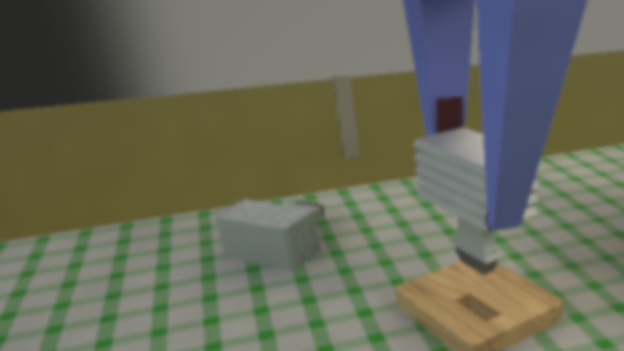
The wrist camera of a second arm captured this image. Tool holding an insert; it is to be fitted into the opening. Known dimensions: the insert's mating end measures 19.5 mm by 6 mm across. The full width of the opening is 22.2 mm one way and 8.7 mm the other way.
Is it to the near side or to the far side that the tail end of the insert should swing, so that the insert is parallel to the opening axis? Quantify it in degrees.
0°
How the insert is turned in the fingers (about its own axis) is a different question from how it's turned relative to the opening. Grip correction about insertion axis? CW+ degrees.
+16°
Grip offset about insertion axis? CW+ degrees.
-16°
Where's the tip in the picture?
x=476, y=266
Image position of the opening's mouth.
x=477, y=307
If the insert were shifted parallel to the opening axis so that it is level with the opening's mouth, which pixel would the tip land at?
x=477, y=306
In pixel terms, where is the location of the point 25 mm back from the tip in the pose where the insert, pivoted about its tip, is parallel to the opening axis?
x=475, y=209
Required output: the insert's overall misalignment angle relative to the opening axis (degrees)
0
